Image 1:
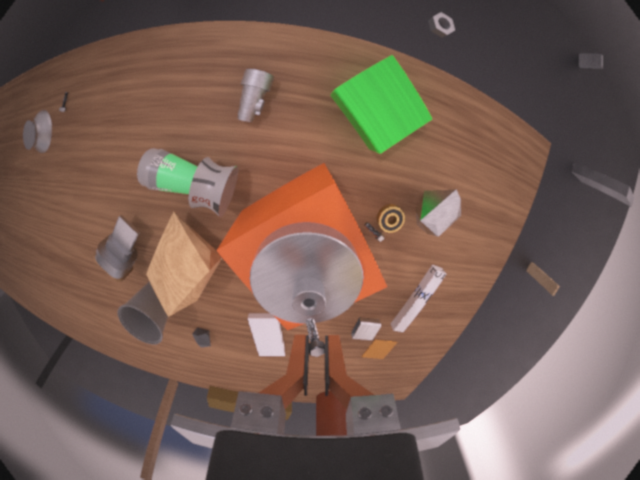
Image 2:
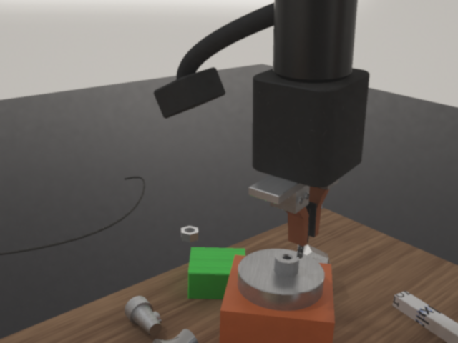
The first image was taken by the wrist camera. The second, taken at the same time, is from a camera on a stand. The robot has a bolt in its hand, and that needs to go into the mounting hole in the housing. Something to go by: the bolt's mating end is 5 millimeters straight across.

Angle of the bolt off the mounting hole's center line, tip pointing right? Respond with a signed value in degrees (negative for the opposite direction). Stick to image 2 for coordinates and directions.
-4
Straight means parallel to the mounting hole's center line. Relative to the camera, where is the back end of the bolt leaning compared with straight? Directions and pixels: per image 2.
Away from the camera
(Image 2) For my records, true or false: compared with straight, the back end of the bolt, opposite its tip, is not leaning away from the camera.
False
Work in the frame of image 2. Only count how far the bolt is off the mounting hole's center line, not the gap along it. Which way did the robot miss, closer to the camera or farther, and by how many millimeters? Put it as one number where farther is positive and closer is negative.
-4.6 mm
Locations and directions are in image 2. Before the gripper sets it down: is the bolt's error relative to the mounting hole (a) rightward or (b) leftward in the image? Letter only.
a
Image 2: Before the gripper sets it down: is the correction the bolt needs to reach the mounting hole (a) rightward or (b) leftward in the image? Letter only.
b
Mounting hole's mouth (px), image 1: (309, 304)
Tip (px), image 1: (310, 321)
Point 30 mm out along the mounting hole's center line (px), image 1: (310, 348)
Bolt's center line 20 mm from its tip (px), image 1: (316, 349)
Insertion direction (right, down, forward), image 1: [-0.06, -0.46, 0.89]
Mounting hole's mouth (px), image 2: (287, 256)
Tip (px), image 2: (299, 257)
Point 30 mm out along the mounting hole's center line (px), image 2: (289, 220)
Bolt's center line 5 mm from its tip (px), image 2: (300, 251)
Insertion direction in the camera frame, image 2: [-0.03, 0.93, 0.36]
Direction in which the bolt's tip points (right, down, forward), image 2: [-0.12, 0.96, 0.26]
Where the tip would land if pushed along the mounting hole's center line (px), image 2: (299, 261)
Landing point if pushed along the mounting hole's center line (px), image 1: (309, 317)
